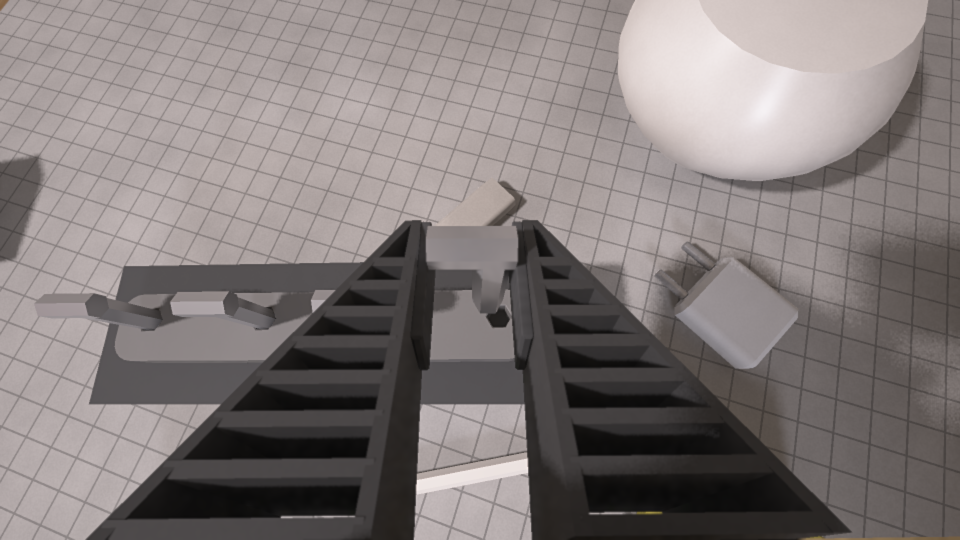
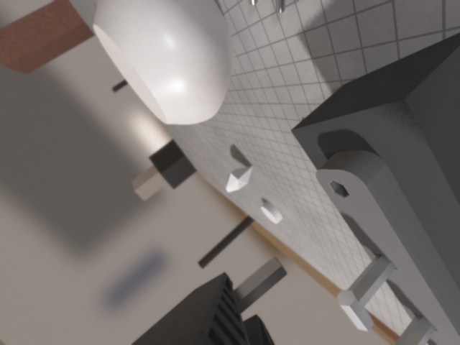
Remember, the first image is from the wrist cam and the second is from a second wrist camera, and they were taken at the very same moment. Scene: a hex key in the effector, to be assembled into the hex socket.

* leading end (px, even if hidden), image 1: [487, 300]
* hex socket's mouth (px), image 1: [499, 316]
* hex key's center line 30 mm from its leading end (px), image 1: [493, 254]
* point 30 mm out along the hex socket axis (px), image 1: [498, 295]
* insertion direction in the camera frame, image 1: [0.05, 0.28, 0.96]
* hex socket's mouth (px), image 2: [338, 189]
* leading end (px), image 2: [280, 264]
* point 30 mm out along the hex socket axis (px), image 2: [284, 242]
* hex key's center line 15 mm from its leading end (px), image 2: [246, 293]
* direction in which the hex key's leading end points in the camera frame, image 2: [0.80, -0.58, 0.15]
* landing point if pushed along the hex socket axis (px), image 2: [347, 195]
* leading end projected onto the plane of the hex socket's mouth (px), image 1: [490, 324]
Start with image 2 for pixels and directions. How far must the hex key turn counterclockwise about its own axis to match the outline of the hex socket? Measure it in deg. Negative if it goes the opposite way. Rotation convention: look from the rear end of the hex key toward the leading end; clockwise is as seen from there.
-1
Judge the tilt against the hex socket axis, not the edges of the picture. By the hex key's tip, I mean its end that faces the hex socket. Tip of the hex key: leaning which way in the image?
Right
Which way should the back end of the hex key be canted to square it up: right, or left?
It should be canted right.
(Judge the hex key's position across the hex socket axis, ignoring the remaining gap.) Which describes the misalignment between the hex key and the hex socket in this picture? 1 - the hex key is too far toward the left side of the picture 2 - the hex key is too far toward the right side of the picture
2
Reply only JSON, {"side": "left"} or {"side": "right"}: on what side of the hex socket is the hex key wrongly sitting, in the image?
{"side": "right"}
